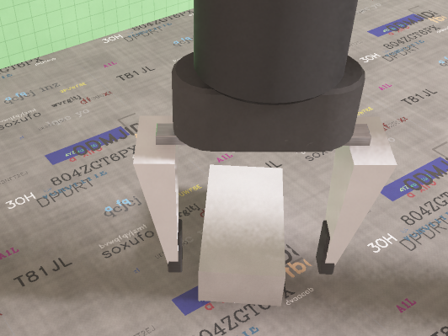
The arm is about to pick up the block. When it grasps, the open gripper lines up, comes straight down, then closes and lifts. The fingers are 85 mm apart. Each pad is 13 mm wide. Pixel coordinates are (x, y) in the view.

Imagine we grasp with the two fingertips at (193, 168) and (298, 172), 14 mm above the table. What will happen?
The fingers miss it, and close on air.
